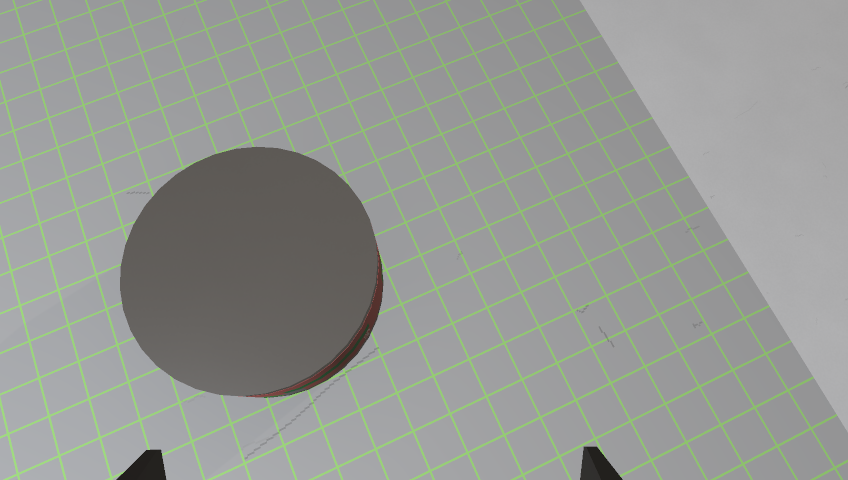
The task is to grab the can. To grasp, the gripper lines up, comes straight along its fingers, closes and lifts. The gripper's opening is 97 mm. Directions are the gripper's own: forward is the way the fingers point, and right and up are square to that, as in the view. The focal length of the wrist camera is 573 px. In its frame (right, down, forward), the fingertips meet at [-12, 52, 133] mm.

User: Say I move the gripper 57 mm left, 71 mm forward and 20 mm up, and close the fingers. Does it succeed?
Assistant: No.
